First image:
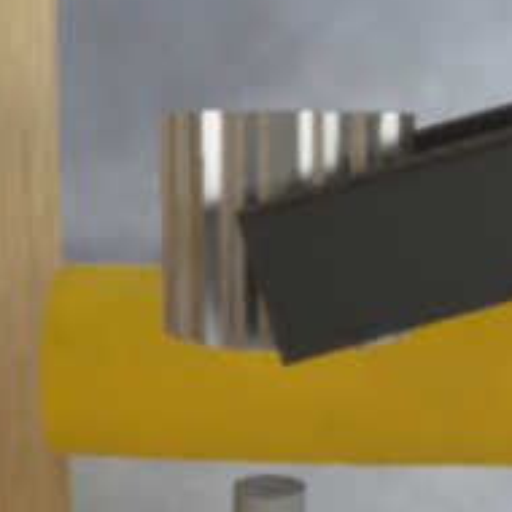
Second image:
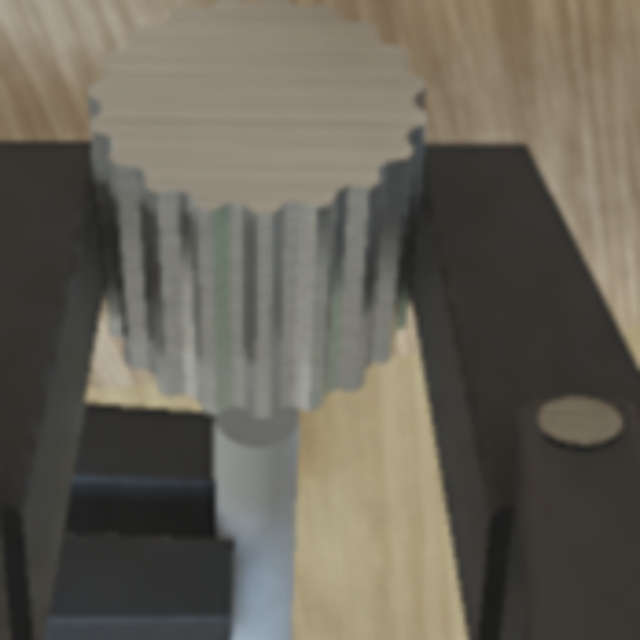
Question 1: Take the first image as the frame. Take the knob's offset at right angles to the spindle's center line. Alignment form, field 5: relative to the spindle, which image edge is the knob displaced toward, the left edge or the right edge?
Right edge
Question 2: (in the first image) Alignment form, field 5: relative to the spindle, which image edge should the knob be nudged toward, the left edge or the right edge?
Left edge
